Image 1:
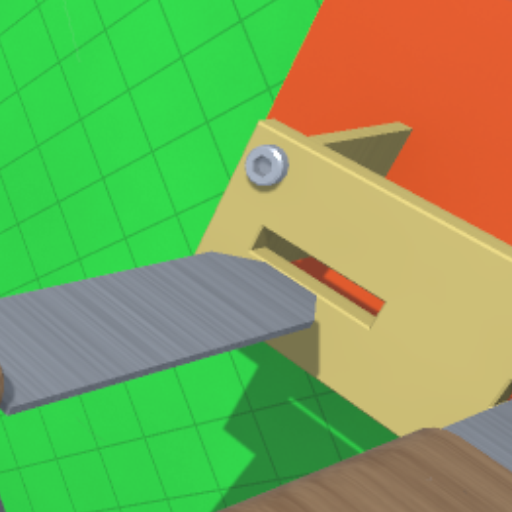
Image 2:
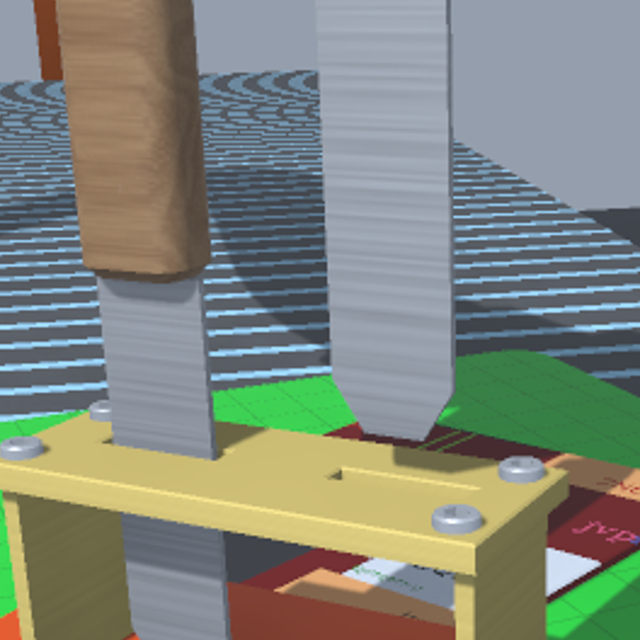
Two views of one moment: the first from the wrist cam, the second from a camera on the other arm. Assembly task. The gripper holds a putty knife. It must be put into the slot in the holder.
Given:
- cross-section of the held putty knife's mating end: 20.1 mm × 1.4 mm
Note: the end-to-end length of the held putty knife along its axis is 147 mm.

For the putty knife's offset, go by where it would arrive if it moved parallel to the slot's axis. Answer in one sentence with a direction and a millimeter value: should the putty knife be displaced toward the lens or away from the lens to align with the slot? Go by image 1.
It should be displaced 0.8 mm away from the lens.
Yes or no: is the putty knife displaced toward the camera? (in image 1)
Yes
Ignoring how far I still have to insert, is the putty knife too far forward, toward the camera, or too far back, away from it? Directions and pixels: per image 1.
It's too far forward.
